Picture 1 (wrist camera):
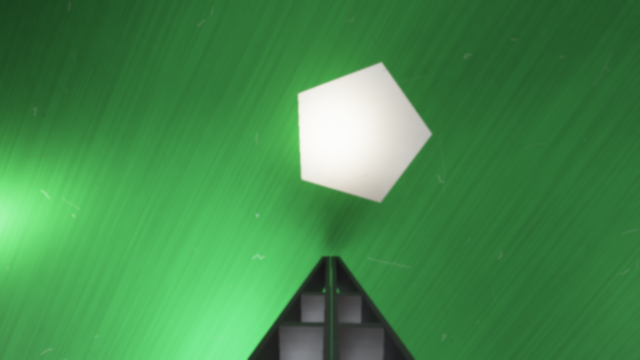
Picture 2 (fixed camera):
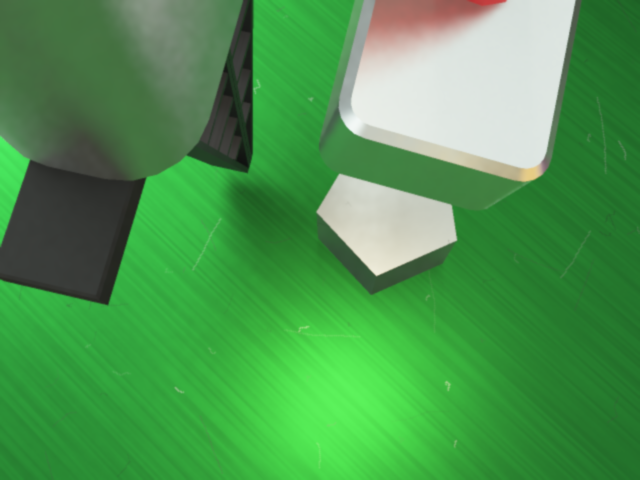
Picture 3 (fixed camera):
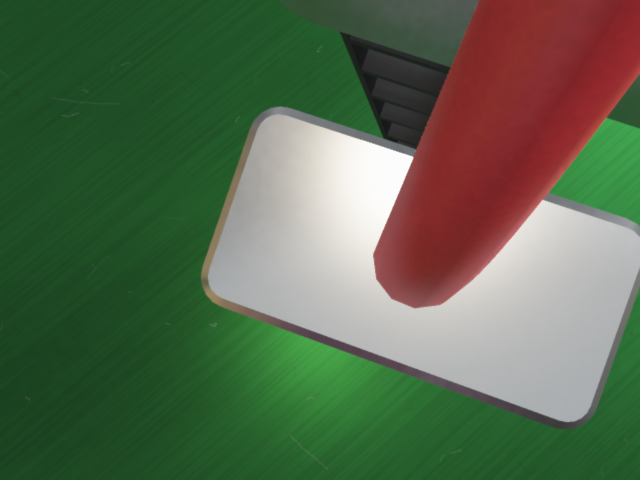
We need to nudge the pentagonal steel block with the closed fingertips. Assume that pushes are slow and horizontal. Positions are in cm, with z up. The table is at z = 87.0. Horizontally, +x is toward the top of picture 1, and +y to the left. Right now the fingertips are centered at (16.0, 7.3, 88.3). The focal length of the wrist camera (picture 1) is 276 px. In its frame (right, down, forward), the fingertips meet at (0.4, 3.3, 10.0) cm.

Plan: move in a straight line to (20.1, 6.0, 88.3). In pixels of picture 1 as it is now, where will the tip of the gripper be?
(368, 158)

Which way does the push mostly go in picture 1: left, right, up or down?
up

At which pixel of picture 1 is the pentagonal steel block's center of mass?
(354, 135)

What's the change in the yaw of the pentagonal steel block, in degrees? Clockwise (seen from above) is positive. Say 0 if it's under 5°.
-22
